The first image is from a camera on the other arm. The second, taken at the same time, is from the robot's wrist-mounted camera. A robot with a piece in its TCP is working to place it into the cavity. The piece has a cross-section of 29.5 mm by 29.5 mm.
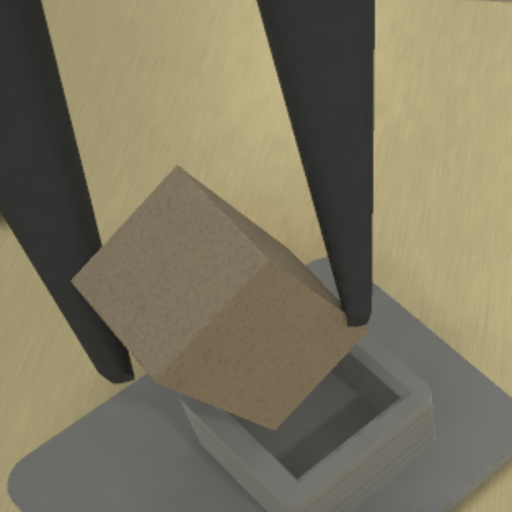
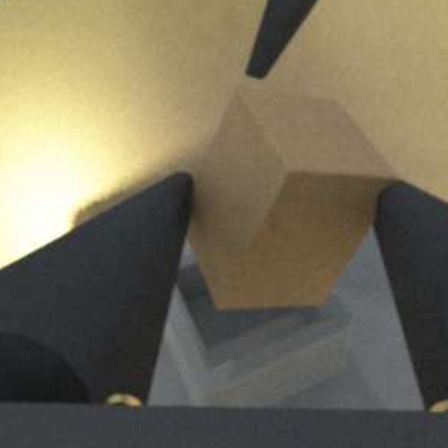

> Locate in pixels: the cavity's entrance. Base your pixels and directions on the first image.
[305, 392]
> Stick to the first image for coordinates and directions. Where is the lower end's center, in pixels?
[282, 338]
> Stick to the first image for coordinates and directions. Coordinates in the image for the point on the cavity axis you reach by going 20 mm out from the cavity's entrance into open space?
[291, 341]
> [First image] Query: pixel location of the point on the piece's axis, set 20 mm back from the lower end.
[231, 308]
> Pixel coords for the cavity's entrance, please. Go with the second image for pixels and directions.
[243, 290]
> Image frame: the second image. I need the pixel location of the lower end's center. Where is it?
[247, 260]
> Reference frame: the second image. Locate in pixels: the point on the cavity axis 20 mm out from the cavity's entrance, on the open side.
[240, 243]
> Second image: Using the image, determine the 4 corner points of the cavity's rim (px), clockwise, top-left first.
[169, 268], [268, 228], [323, 314], [214, 363]
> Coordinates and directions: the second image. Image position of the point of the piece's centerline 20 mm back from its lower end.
[279, 201]
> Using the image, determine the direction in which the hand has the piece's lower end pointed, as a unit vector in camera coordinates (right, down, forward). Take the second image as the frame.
[-0.36, 0.82, 0.44]
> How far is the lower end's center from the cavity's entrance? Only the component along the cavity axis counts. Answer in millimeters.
17.4 mm
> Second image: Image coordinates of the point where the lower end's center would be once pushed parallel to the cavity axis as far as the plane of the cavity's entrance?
[249, 301]
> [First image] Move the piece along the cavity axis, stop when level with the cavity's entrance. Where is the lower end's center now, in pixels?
[295, 382]
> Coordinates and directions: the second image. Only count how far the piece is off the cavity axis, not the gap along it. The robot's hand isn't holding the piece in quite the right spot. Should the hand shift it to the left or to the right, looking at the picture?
It should shift it to the left.
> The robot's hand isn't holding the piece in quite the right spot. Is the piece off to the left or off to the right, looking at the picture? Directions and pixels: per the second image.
It's off to the right.
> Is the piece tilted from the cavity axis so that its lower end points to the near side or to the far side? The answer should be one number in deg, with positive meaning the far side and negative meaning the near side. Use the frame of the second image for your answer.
-10
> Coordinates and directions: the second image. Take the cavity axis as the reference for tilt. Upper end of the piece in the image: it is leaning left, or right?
right
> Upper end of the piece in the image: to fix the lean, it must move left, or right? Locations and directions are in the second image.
left
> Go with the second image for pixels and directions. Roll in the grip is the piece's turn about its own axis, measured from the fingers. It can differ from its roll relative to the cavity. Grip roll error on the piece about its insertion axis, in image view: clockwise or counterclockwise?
counterclockwise
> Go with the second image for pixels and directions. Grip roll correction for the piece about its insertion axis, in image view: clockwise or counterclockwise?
clockwise
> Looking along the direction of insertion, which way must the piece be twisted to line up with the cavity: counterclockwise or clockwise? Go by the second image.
counterclockwise
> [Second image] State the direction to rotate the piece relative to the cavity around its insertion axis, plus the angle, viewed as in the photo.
counterclockwise, 4°
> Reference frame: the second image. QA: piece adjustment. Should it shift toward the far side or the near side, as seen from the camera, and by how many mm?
Far side, 3.5 mm
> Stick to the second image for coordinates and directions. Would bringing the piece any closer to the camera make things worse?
Yes
